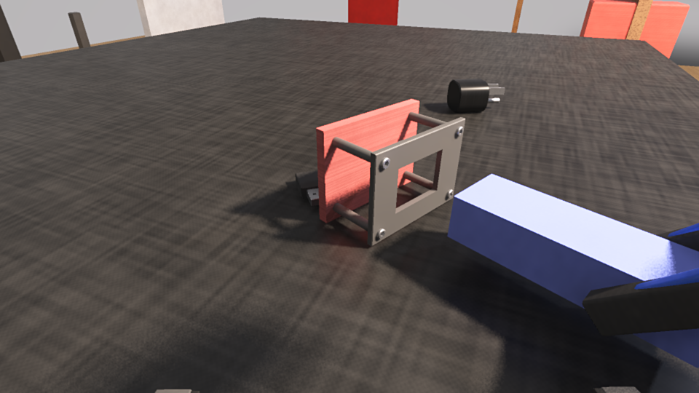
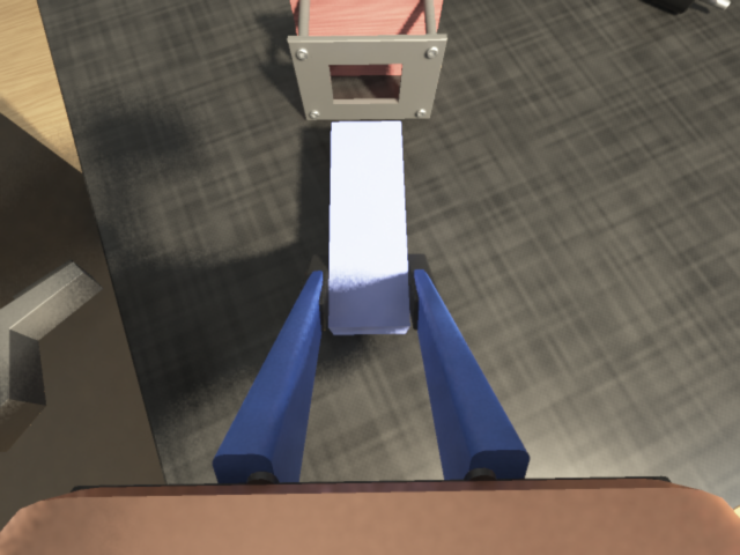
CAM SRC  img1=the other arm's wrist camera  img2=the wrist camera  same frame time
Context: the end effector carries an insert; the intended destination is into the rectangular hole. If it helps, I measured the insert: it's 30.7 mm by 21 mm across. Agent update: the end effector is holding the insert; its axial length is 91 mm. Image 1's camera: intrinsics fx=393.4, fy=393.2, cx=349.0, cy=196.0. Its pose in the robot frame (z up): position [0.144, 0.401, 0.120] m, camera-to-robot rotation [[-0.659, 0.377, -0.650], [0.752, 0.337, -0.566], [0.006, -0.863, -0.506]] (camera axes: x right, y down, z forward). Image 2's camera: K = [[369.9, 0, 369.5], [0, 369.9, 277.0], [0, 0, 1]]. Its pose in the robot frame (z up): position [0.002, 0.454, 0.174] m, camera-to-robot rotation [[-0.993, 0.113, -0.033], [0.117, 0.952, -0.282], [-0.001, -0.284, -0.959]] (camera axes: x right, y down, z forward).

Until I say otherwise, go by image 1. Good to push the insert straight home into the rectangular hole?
Yes. It's lined up and straight, so guide it straight in.

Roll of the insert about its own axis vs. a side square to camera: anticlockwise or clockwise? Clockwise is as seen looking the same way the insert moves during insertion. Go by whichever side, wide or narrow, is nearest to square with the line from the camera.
anticlockwise
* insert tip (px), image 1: (469, 204)
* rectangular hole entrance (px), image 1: (419, 180)
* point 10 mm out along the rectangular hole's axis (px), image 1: (435, 187)
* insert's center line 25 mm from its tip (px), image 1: (522, 227)
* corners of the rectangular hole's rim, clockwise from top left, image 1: (398, 169), (442, 149), (437, 190), (395, 213)
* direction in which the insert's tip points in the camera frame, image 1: [-0.68, -0.38, 0.63]
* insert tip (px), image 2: (366, 137)
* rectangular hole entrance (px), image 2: (365, 85)
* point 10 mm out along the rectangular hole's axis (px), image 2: (366, 102)
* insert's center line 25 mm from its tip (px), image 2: (367, 184)
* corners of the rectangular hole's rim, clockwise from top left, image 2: (328, 64), (402, 64), (398, 103), (333, 104)
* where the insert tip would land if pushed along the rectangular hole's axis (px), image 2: (365, 86)
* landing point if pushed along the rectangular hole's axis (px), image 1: (419, 182)

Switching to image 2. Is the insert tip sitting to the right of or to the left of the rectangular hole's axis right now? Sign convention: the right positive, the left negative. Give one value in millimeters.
0
